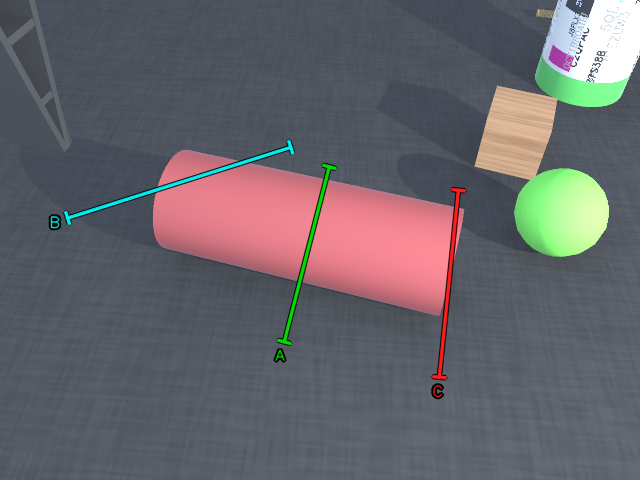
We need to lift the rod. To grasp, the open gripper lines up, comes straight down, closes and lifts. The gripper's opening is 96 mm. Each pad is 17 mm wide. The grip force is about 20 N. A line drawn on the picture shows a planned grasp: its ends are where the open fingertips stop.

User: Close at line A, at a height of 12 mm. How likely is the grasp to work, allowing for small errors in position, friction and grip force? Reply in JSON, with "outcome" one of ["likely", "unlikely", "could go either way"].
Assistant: {"outcome": "likely"}
